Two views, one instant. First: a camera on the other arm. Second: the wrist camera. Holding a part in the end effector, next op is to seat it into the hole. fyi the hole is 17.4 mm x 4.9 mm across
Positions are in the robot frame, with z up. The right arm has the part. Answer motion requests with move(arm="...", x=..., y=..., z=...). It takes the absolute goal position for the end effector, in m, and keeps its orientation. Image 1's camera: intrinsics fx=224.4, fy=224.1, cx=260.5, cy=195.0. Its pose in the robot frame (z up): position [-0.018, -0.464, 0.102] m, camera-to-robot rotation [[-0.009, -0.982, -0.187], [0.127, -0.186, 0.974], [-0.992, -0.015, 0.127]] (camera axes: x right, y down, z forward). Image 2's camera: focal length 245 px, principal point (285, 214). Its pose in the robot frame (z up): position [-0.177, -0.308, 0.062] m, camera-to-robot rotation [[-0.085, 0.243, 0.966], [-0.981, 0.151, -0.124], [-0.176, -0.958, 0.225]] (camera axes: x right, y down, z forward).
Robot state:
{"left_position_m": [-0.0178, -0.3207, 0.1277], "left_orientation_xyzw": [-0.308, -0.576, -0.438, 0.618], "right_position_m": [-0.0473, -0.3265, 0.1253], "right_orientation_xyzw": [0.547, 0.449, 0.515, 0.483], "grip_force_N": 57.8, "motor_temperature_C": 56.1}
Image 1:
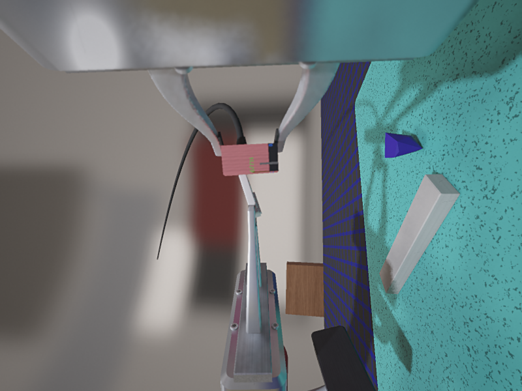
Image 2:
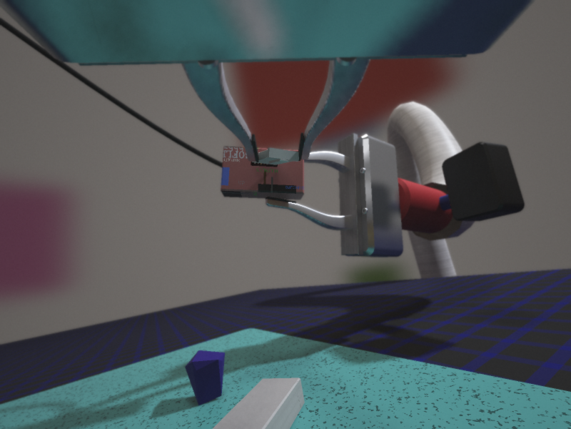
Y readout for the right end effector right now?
-0.3265
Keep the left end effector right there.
move(arm="left", x=-0.0178, y=-0.3207, z=0.1277)
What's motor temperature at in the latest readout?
56.1 C
